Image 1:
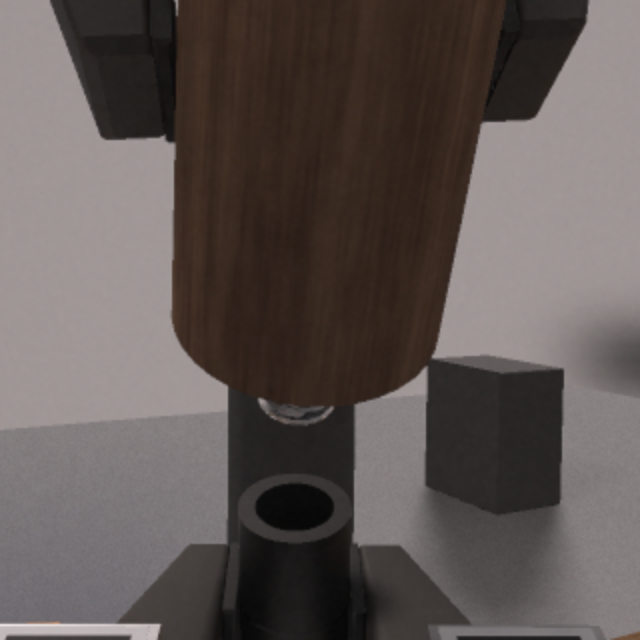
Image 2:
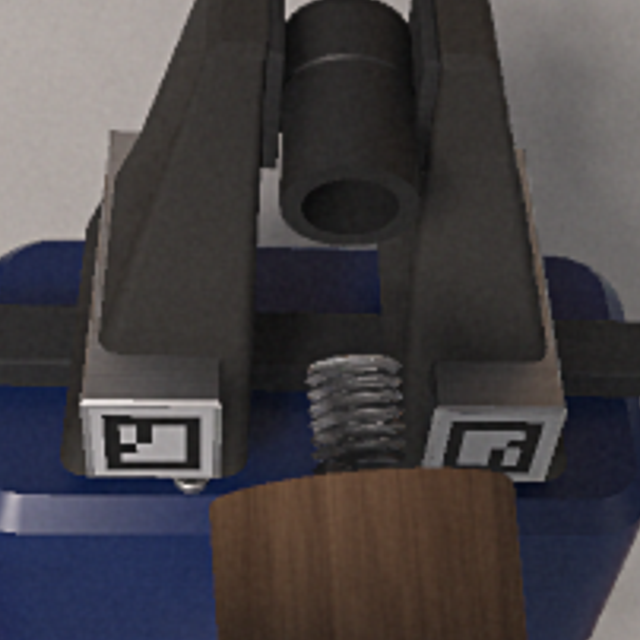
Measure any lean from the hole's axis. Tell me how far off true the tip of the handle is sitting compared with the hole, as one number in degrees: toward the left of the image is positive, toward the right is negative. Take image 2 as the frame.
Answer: 3°
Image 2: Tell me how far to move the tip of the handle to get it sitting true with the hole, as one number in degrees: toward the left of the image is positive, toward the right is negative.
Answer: -3°
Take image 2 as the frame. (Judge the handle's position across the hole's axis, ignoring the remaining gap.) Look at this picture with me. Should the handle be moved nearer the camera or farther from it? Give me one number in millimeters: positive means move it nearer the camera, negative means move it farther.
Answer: +2.8 mm
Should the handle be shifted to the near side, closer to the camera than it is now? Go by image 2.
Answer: Yes
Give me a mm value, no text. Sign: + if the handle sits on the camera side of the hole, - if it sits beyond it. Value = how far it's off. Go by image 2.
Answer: -2.8
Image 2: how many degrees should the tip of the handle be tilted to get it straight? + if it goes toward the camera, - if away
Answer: -15°
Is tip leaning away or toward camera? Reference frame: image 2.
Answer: toward
